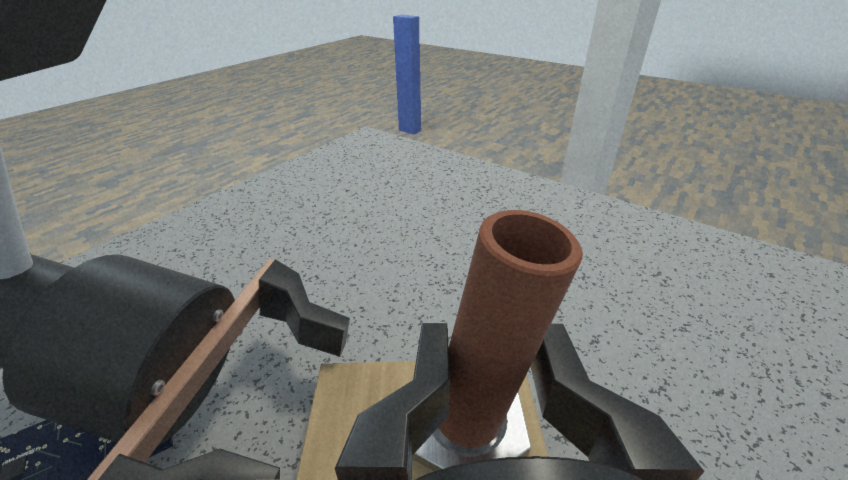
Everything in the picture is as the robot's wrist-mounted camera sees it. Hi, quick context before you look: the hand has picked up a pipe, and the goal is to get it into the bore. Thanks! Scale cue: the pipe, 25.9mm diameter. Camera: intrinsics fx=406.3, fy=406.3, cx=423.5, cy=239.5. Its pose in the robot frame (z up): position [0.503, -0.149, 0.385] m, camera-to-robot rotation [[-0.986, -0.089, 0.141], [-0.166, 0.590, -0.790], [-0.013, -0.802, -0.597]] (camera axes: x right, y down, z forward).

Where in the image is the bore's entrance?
(467, 415)
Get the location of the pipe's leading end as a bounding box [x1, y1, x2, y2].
[433, 382, 501, 447]
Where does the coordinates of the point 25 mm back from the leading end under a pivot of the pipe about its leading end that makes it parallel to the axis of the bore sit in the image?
(471, 372)
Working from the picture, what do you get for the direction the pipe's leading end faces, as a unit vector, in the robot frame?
[0.14, 0.00, -0.99]
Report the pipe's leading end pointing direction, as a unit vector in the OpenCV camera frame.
[-0.12, 0.78, 0.61]
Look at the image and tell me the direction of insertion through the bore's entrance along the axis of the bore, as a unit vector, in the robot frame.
[0.00, 0.00, -1.00]
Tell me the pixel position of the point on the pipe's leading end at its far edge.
(470, 382)
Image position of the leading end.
(467, 412)
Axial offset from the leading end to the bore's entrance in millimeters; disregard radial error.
2.0 mm
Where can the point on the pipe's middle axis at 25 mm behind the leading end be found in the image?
(481, 374)
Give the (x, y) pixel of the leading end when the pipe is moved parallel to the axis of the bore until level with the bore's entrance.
(467, 415)
